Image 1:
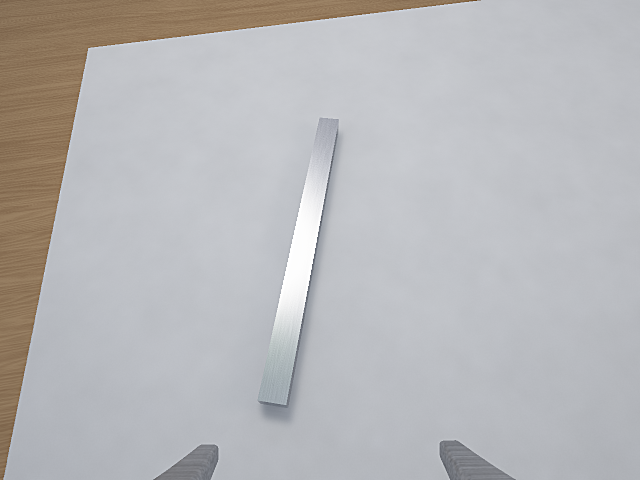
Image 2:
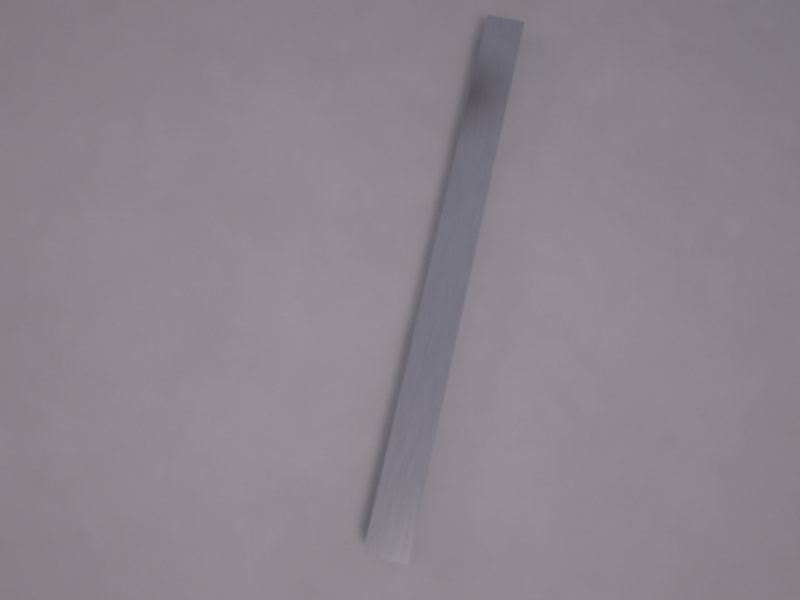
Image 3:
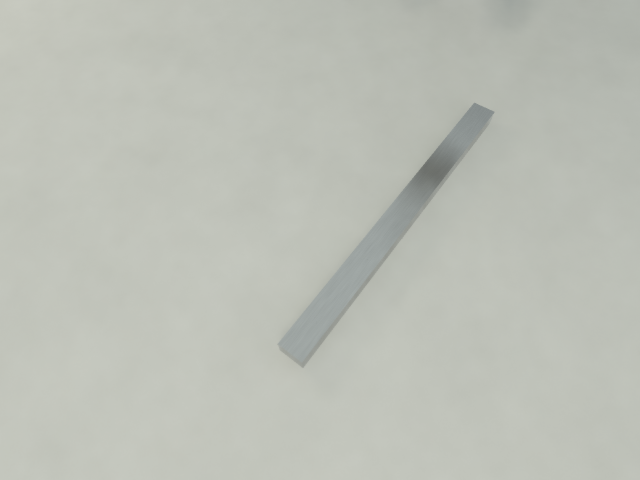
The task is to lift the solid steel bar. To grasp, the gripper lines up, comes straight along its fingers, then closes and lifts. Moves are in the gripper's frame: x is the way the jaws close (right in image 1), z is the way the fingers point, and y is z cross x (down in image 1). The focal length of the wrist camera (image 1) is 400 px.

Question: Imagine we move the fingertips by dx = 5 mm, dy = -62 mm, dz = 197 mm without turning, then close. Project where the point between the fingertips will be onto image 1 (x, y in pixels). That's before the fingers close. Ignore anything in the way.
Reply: (329, 234)

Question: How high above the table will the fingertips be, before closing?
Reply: 11 mm

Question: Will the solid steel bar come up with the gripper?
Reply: Yes.

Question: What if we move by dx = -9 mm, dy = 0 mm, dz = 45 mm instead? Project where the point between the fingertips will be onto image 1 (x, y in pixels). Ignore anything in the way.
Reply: (307, 392)

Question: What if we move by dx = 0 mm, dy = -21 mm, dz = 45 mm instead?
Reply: (326, 346)
